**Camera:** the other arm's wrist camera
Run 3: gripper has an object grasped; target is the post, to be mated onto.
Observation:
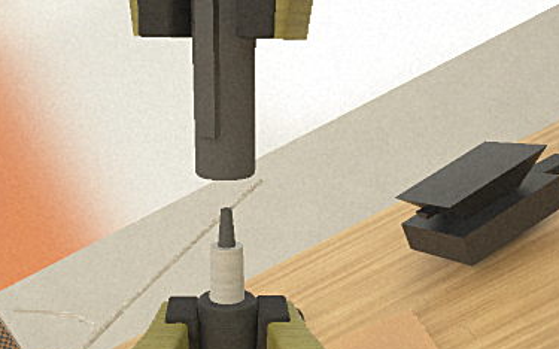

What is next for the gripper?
It's lined up and straight, so guide it straight on.
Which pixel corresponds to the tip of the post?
x=226, y=209
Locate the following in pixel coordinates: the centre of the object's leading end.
x=225, y=174
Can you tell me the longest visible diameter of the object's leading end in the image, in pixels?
59 px
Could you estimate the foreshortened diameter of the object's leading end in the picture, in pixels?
14 px
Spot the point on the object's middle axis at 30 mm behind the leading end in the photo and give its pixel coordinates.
x=223, y=20
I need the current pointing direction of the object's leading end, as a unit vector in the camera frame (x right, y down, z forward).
[0.01, 0.90, 0.43]
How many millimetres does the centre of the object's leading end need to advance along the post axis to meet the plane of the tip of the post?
7.5 mm
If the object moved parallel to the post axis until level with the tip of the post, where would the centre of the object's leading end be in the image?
x=225, y=208
